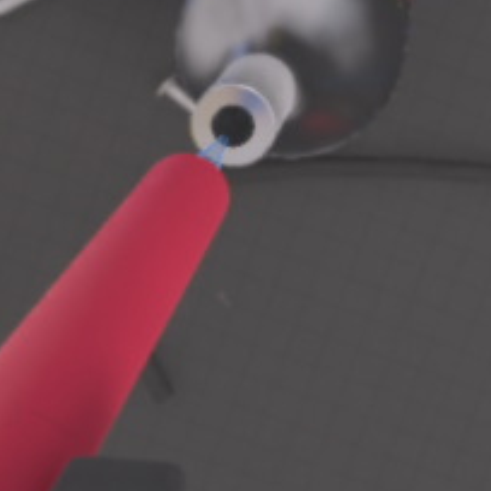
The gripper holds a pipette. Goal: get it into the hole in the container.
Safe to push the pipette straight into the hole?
Yes. It's lined up and straight, so slide it straight in.
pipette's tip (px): [223, 139]
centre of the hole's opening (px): [232, 126]
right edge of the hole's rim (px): [254, 126]
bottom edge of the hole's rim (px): [233, 147]
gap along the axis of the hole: 6.7 mm
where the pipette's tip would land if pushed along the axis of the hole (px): [233, 125]
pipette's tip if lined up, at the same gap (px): [222, 140]
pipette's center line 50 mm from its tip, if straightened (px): [90, 325]
